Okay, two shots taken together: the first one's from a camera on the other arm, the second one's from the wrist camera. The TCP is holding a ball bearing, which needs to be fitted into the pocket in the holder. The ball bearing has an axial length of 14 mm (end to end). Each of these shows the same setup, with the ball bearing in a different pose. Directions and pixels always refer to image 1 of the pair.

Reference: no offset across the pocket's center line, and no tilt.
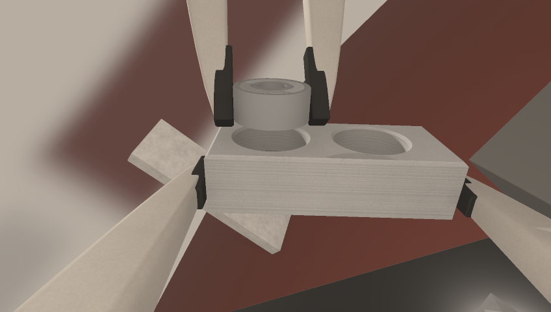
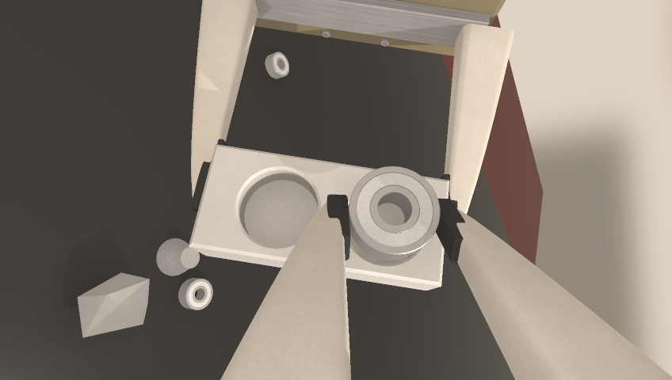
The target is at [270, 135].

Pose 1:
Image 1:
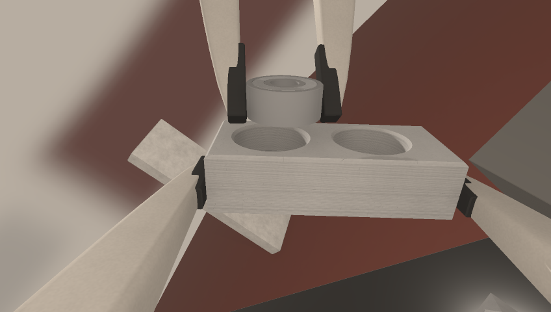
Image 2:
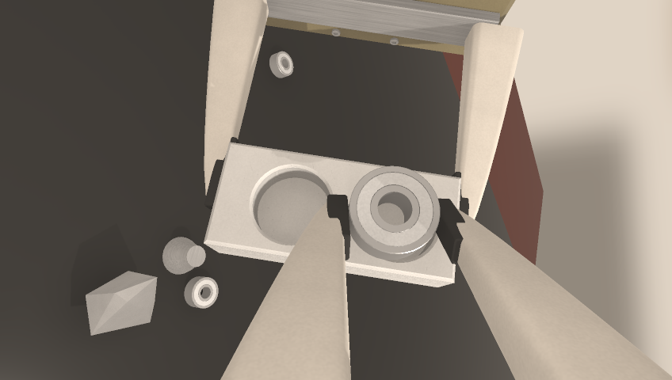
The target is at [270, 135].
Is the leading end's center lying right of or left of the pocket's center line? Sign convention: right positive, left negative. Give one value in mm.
5
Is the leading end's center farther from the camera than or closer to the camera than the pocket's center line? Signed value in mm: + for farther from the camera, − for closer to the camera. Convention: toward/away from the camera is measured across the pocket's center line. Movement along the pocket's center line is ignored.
2
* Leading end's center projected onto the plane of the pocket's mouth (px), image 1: [282, 134]
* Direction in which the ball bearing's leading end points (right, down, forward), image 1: [-0.02, 0.89, 0.45]
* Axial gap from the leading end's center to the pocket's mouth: 9 mm

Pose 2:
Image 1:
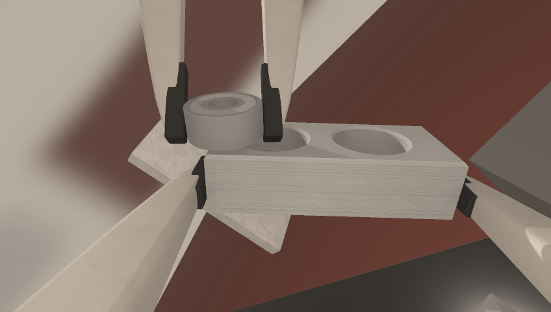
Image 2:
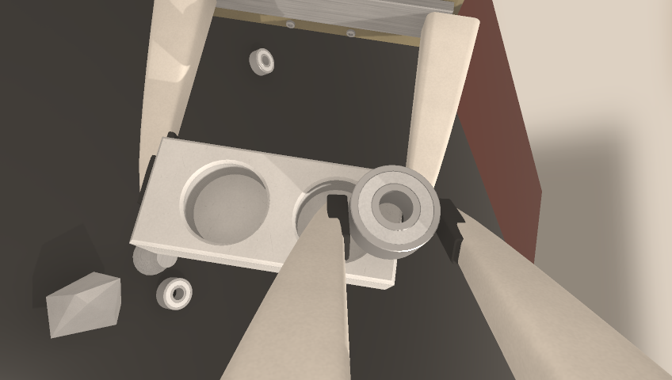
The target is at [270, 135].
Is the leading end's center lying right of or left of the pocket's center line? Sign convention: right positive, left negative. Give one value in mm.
-20
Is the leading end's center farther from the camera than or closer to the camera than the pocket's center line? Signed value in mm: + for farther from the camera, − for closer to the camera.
-1
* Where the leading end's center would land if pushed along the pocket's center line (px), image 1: [226, 137]
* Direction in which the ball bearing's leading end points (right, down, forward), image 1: [0.02, 0.87, 0.49]
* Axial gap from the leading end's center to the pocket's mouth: 1 mm

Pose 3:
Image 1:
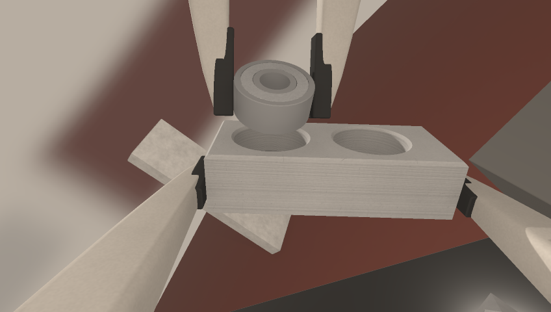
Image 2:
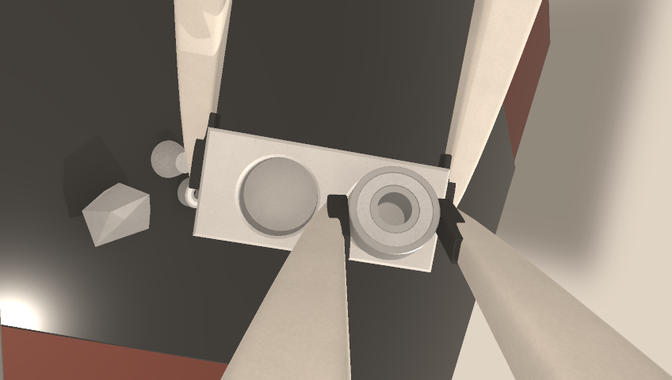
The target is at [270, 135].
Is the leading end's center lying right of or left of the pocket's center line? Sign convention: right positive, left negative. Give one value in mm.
0
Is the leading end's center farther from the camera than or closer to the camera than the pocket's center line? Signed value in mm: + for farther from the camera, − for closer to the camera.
0
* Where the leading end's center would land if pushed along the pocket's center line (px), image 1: [271, 135]
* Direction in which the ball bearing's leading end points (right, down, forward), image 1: [-0.10, 0.68, 0.73]
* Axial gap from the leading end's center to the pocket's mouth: 12 mm

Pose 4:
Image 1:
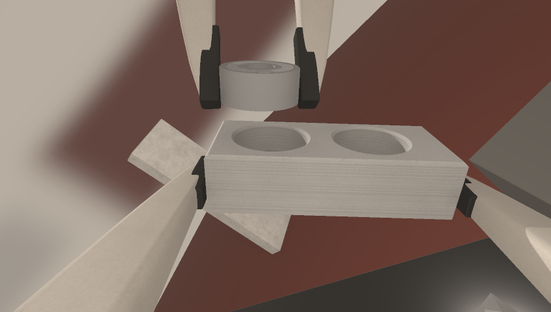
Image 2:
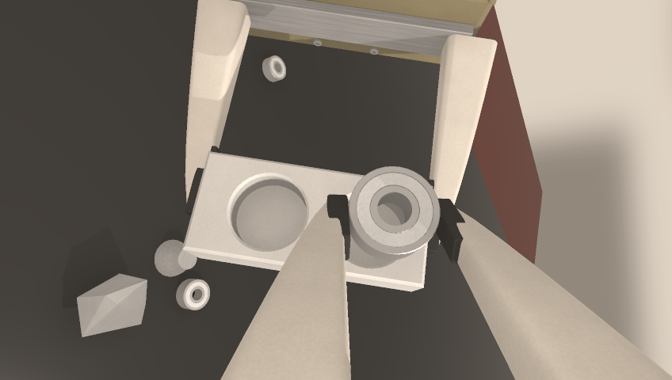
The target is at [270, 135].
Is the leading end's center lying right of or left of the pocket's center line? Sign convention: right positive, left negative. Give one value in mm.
-5
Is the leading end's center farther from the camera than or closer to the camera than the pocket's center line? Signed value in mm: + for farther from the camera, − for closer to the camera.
-1
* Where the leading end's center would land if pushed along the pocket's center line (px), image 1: [259, 136]
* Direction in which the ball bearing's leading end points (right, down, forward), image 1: [-0.03, 0.90, 0.44]
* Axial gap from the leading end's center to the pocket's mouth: 16 mm
